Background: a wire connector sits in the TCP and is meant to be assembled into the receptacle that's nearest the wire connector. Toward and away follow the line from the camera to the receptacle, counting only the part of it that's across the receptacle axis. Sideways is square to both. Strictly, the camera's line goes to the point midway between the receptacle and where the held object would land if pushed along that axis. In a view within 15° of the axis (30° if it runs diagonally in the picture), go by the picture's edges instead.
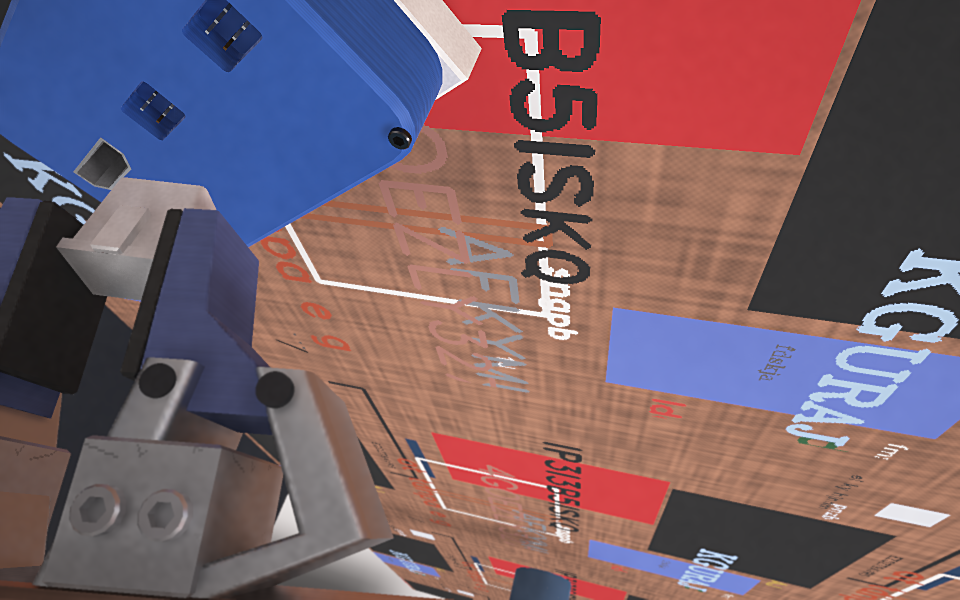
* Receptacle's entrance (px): (221, 34)
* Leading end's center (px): (175, 204)
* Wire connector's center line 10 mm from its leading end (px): (146, 246)
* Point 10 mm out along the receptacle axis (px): (195, 63)
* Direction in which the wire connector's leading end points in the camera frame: [0.16, -0.78, 0.61]
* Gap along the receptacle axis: 37.6 mm
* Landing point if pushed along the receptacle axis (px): (271, 74)

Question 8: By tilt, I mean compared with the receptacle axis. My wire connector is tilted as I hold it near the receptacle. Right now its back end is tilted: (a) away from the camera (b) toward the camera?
b

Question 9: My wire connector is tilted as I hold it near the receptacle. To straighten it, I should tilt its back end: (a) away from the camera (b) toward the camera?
a

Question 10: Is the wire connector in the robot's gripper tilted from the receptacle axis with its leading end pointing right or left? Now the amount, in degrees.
1° left

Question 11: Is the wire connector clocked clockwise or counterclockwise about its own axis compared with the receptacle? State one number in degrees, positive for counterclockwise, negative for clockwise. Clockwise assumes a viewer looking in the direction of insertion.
-40

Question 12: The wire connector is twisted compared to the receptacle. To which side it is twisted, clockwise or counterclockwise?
Clockwise
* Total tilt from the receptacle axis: 7°
